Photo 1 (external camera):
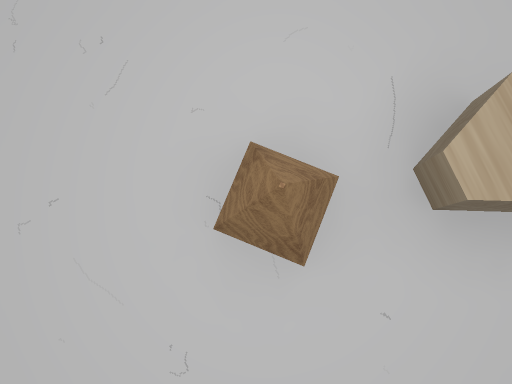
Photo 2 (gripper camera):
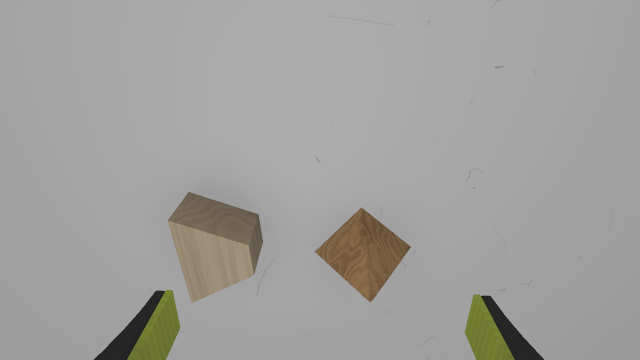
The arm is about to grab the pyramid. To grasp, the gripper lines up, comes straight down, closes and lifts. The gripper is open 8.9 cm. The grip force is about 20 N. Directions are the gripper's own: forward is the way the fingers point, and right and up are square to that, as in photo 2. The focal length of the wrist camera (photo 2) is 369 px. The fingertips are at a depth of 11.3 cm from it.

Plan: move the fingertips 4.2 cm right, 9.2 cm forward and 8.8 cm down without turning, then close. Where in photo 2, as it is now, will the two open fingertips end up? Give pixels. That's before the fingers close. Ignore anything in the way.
(318, 307) and (460, 309)

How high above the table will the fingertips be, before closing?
2.0 cm

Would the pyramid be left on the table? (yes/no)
yes

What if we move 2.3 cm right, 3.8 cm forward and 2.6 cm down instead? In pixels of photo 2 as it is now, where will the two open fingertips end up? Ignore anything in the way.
(273, 289) and (481, 292)

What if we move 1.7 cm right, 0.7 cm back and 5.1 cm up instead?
(206, 166) and (593, 170)

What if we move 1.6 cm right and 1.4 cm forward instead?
(238, 277) and (499, 281)

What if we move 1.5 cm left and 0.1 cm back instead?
(126, 309) and (418, 313)

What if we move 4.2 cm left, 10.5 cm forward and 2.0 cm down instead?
(176, 201) and (327, 203)

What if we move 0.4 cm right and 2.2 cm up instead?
(180, 251) and (497, 255)
